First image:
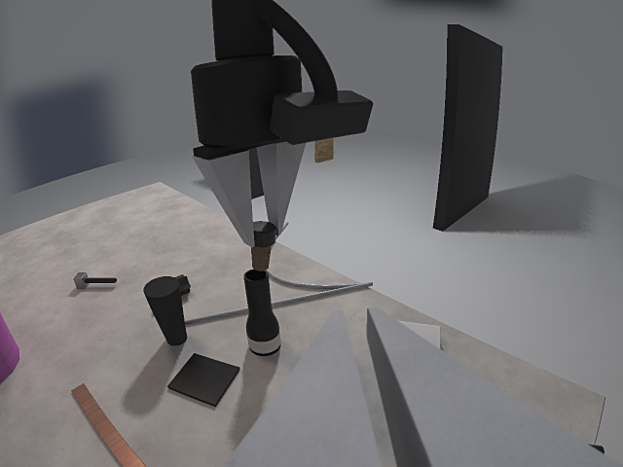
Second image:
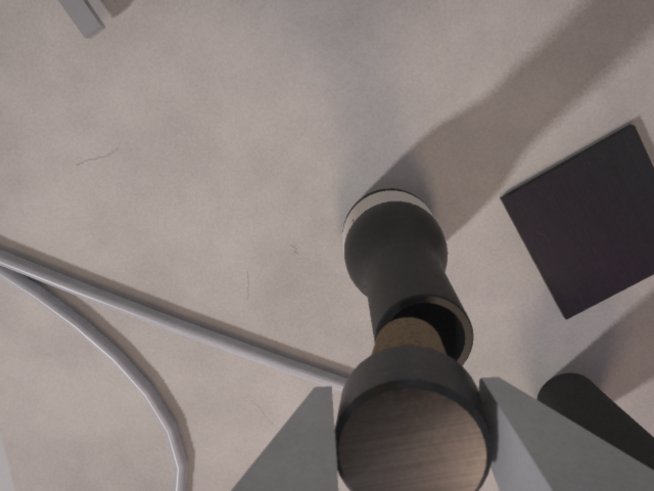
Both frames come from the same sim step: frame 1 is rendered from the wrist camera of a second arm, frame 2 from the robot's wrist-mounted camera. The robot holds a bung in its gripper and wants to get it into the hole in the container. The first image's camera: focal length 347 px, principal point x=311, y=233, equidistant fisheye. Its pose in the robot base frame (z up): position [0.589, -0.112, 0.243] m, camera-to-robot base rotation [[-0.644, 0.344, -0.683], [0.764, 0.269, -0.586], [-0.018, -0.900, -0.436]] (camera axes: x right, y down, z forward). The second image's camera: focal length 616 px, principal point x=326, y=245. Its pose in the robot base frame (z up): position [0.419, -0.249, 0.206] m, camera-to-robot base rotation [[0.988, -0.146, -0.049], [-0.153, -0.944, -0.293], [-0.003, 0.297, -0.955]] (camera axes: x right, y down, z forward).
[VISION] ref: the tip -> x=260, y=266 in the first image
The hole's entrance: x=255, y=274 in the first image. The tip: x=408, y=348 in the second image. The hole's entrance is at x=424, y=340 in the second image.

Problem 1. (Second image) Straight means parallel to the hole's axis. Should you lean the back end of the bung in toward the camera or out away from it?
away
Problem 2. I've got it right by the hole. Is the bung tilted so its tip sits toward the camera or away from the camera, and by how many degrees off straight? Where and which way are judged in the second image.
Tip away from the camera, 4°
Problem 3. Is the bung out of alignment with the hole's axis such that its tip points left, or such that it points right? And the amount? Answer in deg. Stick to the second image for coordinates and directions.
5 deg right
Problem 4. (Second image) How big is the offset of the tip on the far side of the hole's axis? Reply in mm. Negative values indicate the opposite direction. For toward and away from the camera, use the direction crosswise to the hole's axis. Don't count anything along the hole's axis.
-3
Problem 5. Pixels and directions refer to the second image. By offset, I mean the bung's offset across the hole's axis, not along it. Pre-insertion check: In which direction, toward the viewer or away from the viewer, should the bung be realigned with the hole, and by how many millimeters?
Away from the viewer, 3 mm
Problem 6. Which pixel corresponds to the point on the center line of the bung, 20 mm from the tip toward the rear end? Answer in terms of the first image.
x=261, y=245
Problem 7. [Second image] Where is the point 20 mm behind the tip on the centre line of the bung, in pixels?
x=409, y=396
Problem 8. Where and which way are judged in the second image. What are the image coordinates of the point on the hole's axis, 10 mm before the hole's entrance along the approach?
x=431, y=362
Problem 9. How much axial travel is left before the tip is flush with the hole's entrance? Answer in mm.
7 mm
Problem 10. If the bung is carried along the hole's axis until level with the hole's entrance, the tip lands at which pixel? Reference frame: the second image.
x=404, y=334
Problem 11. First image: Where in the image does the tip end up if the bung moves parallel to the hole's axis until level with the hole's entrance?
x=261, y=273
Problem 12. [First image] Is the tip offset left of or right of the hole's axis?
right
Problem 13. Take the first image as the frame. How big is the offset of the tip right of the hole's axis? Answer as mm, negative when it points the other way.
+5
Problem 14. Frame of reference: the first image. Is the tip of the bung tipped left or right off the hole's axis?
left
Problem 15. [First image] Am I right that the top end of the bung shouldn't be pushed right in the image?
Yes
